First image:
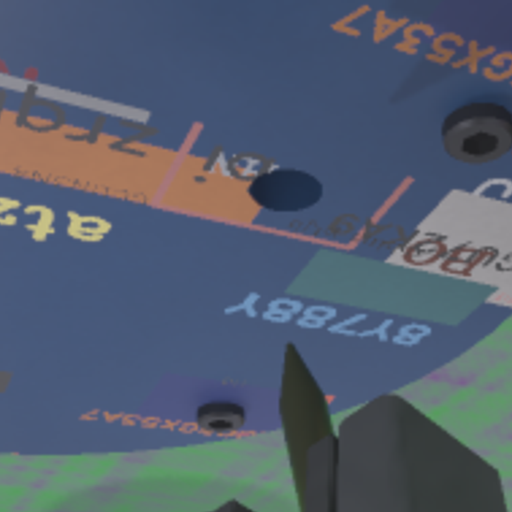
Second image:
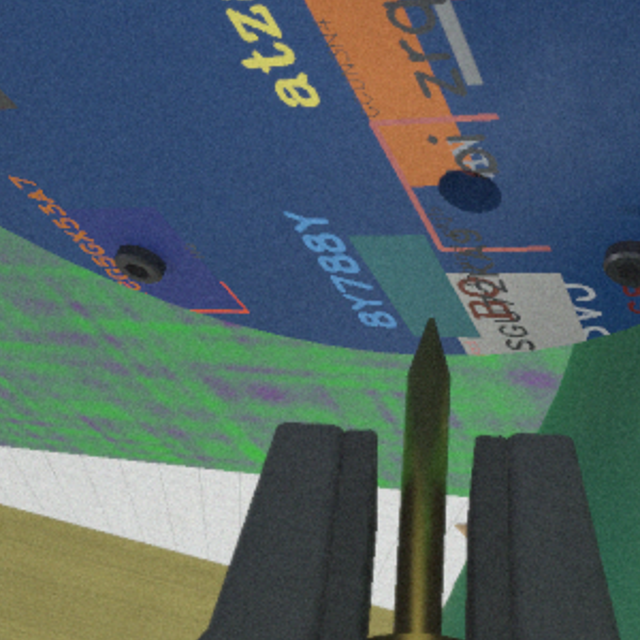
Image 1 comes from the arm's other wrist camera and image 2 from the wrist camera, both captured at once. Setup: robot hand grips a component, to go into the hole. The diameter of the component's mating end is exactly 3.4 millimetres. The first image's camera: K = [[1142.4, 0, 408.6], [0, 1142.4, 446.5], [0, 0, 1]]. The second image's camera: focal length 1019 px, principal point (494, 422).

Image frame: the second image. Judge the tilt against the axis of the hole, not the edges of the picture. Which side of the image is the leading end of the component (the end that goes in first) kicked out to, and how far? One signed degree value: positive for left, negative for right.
11°
